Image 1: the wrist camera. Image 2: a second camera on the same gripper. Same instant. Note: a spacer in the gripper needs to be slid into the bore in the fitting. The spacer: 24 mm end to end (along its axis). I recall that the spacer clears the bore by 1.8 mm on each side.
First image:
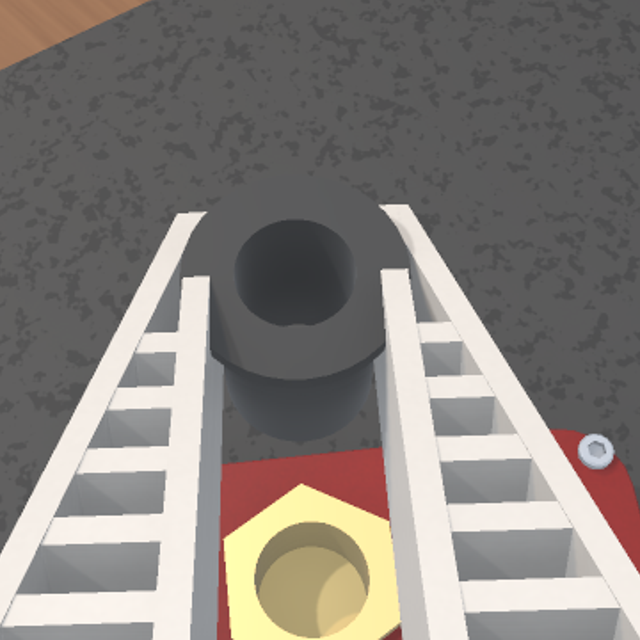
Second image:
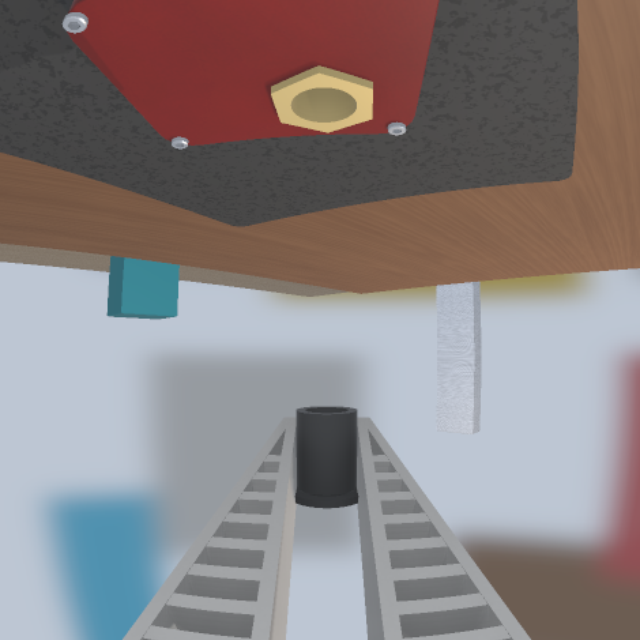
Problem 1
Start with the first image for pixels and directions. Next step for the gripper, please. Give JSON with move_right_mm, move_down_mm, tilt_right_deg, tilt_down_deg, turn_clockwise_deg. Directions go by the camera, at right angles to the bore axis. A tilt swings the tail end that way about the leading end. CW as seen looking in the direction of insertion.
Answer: {"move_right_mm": 1.0, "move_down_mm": -0.1, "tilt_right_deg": 0, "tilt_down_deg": 0, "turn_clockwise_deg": 0}
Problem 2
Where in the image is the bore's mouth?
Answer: (311, 578)
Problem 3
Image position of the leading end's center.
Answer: (298, 371)
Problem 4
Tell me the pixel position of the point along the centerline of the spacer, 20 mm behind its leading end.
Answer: (295, 289)
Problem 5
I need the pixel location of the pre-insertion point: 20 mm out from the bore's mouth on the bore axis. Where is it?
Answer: (311, 545)
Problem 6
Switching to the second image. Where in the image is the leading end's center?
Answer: (326, 409)
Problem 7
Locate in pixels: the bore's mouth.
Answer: (323, 106)
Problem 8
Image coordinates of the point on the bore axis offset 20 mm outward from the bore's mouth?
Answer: (323, 162)
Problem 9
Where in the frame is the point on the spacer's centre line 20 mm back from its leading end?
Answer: (326, 481)
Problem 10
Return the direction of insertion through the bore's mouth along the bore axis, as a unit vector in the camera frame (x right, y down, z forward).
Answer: [0.00, -1.00, 0.03]
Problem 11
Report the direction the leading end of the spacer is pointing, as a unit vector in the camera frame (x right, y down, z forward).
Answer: [0.00, -1.00, 0.03]
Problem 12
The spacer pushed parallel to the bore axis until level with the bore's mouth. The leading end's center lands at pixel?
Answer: (327, 106)
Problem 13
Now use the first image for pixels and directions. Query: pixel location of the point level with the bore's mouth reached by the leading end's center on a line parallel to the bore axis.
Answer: (306, 578)
